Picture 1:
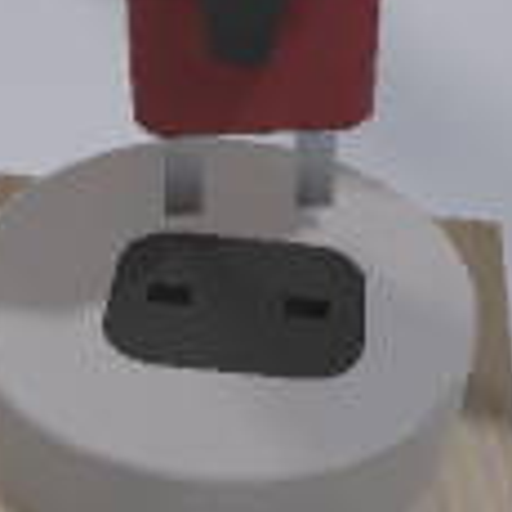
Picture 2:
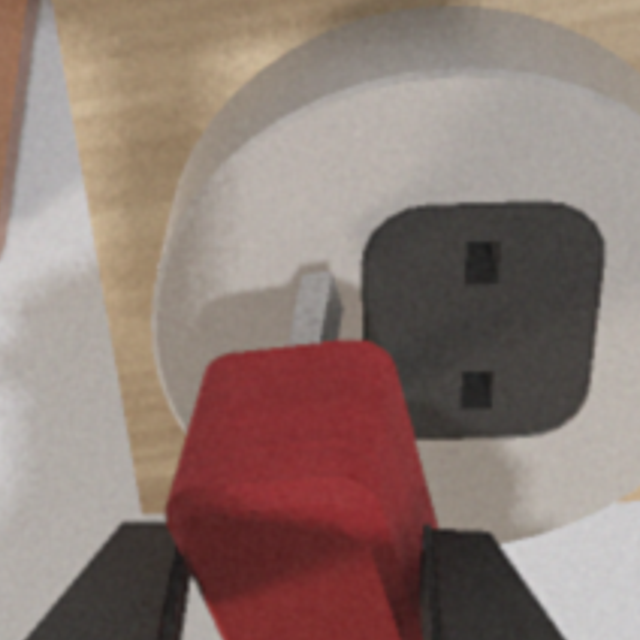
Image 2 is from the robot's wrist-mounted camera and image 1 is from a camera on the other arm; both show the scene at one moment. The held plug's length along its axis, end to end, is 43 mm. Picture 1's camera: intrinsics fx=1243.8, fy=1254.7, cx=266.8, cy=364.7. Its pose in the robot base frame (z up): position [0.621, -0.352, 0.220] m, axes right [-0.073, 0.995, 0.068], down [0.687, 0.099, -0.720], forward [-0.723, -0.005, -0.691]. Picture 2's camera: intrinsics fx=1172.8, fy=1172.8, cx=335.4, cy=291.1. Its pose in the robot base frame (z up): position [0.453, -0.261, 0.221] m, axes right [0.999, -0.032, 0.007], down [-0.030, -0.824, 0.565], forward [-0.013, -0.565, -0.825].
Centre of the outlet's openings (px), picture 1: (238, 301)
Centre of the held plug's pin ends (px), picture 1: (248, 207)
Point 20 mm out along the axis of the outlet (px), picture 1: (245, 198)
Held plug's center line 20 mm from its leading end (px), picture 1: (249, 96)
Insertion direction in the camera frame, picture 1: [-0.07, 0.72, 0.69]
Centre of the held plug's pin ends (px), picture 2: (342, 352)
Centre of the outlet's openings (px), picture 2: (479, 329)
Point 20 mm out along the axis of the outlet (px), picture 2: (497, 423)
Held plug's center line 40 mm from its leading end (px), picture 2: (306, 589)
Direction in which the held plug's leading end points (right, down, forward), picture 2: [0.11, -0.61, 0.78]
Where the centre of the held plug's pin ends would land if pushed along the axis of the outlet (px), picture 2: (342, 334)
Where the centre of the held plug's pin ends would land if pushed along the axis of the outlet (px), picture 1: (247, 227)
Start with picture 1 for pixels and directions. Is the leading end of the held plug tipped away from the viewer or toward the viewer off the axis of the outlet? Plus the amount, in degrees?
Toward, 7 degrees
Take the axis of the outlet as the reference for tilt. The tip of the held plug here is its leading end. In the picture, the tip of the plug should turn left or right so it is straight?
left
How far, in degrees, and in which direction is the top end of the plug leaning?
3° to the left
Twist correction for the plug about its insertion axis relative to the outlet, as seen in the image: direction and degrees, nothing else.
clockwise 12°
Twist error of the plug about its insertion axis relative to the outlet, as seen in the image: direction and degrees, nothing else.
counterclockwise 12°
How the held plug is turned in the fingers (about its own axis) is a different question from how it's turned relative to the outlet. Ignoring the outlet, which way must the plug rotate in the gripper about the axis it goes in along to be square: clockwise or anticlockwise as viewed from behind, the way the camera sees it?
clockwise
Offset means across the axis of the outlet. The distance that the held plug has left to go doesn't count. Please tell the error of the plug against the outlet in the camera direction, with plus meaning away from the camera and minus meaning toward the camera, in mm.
+19.2 mm
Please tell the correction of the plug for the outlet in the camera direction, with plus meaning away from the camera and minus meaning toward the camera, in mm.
-19.2 mm
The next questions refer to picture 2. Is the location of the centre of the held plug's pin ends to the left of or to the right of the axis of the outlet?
Left
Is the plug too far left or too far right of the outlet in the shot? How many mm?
Left, 19.1 mm
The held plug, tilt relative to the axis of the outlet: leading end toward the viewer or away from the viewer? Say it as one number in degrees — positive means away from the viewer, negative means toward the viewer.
-3
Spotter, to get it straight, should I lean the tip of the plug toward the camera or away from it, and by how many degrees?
Away from the camera, 3°
